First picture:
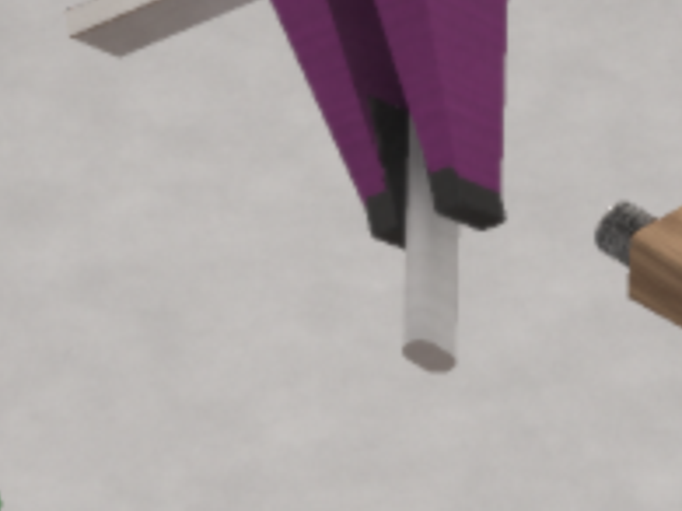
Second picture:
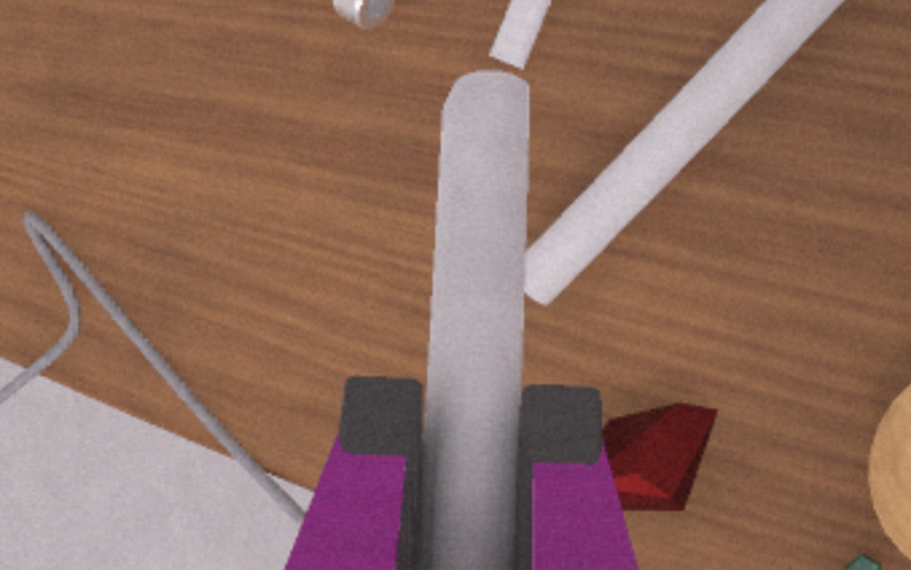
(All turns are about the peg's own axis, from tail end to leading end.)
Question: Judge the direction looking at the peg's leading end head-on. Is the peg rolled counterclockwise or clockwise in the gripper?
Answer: Counterclockwise
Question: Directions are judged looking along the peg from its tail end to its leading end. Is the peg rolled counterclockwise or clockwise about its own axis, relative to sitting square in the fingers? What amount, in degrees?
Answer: Clockwise, 14°
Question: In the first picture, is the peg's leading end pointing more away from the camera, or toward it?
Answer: Toward
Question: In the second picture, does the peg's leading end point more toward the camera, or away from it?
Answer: Away
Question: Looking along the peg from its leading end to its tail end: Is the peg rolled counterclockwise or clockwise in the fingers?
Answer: Counterclockwise
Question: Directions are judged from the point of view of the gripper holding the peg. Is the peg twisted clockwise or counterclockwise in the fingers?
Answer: Clockwise
